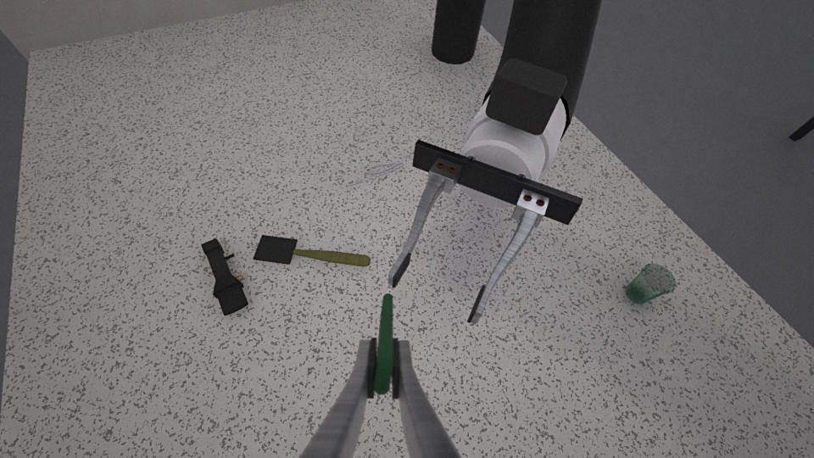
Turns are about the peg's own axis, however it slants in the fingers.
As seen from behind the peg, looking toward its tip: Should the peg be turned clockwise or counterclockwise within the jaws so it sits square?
Counterclockwise
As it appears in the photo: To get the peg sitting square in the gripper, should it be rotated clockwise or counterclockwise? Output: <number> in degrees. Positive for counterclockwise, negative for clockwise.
7
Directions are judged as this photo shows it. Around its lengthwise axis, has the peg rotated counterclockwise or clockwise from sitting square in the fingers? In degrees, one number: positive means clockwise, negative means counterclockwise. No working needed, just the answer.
7
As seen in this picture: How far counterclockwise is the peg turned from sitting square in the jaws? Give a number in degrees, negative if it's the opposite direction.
-7
